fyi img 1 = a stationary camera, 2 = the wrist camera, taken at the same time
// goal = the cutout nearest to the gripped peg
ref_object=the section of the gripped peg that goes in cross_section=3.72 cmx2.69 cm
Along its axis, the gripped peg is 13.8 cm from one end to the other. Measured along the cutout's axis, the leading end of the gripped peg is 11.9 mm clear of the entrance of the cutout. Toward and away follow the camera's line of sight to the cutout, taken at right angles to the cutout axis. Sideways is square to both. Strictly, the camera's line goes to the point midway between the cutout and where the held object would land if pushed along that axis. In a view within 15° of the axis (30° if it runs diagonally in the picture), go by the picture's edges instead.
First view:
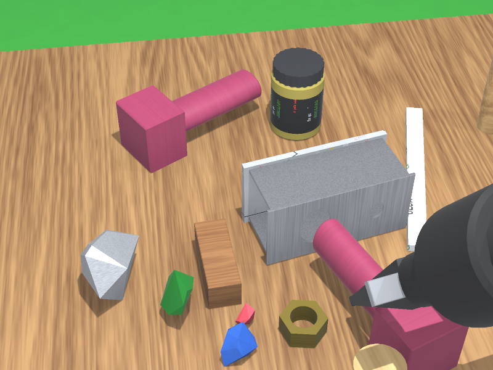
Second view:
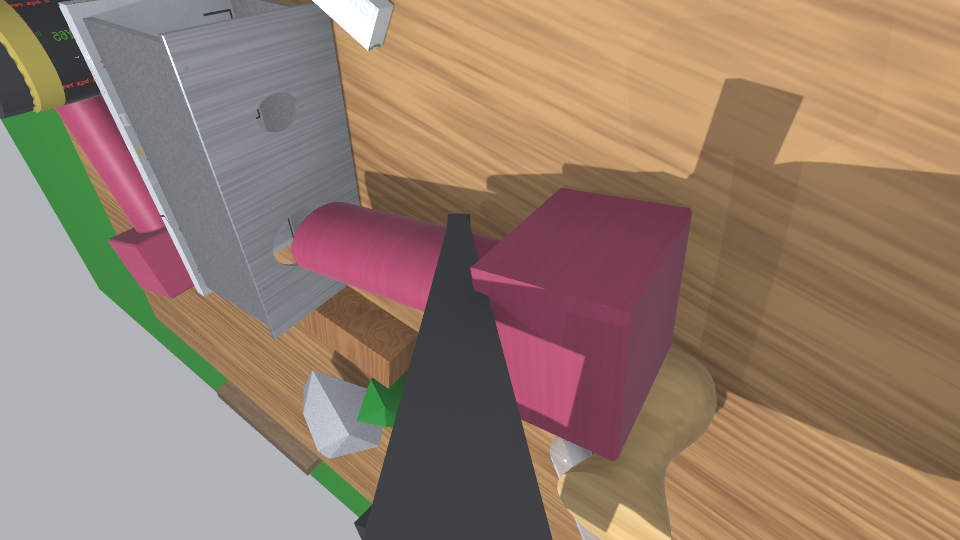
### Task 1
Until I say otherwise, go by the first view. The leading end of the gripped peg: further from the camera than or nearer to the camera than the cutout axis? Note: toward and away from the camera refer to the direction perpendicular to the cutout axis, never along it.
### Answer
Further
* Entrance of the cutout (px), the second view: [308, 233]
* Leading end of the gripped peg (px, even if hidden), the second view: [326, 235]
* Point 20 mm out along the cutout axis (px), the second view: [341, 249]
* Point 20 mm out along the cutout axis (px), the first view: [325, 243]
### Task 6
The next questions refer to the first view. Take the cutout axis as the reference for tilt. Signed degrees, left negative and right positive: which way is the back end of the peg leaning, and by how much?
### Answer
+9°
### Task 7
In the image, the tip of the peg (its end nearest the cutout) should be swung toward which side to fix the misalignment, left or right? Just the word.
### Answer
right
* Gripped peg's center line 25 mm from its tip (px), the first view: [343, 255]
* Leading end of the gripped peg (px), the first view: [326, 235]
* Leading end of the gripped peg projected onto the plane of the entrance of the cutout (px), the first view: [320, 225]
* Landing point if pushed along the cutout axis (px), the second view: [307, 225]
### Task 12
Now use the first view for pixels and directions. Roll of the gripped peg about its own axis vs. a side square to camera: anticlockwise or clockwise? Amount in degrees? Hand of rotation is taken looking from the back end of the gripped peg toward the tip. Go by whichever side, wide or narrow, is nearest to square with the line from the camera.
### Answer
Clockwise, 32 degrees
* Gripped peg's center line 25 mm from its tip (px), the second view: [368, 247]
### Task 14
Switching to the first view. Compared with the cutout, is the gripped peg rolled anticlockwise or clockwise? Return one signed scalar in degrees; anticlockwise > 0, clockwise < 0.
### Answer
-1
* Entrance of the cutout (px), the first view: [315, 226]
